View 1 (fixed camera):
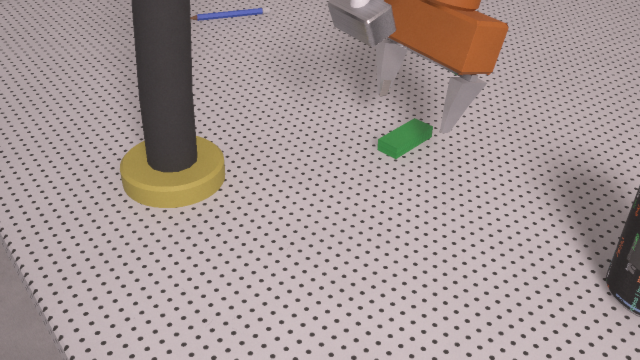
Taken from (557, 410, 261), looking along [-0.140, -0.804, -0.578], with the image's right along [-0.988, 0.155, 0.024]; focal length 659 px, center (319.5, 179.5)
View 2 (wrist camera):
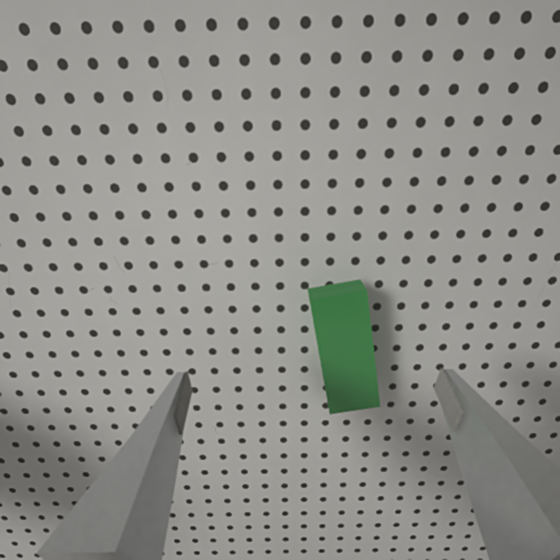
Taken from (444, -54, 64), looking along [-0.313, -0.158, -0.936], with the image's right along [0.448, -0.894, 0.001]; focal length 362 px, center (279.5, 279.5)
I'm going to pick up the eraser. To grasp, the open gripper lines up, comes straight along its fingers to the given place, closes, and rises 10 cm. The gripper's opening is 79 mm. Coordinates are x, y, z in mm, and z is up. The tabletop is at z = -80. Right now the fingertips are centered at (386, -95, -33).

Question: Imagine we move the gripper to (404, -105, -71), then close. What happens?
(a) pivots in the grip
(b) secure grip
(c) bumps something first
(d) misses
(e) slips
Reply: b

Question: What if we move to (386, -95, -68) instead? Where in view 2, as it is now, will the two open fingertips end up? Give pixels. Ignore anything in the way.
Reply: (210, 328) and (403, 326)

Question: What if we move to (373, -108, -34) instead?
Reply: (211, 424) and (445, 421)

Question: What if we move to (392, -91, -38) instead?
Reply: (187, 353) and (431, 350)

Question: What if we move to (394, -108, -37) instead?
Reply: (238, 368) and (479, 365)

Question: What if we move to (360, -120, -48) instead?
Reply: (234, 430) and (436, 427)

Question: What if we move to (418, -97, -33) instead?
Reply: (237, 301) and (506, 298)
